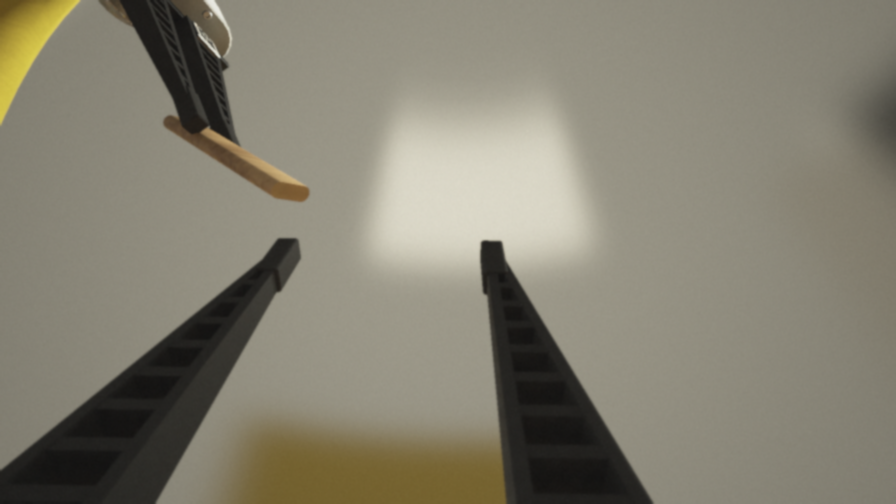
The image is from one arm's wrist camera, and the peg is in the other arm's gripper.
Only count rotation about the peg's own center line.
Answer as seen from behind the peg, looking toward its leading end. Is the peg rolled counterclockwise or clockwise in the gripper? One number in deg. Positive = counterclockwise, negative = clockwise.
-26
